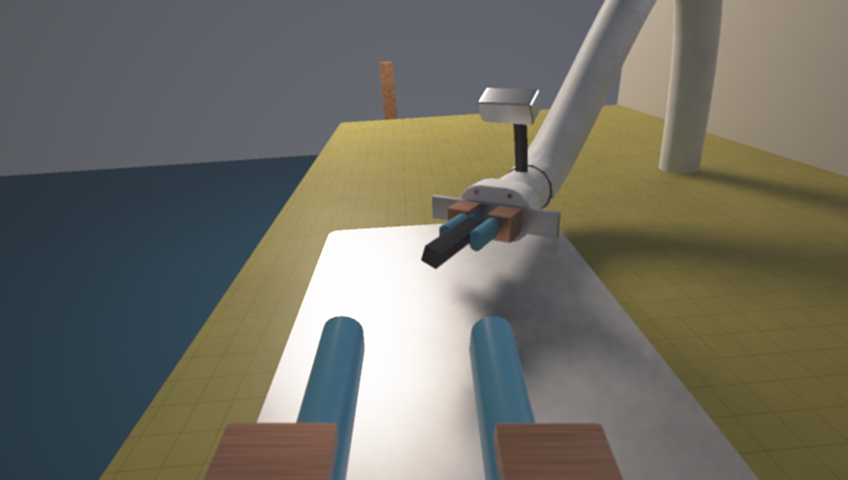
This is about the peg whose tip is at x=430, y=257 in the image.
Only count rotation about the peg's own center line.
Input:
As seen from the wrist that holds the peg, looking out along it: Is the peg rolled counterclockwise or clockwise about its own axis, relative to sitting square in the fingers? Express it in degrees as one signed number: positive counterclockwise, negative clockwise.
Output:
19

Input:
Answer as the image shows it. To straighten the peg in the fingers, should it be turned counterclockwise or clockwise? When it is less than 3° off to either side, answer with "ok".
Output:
counterclockwise
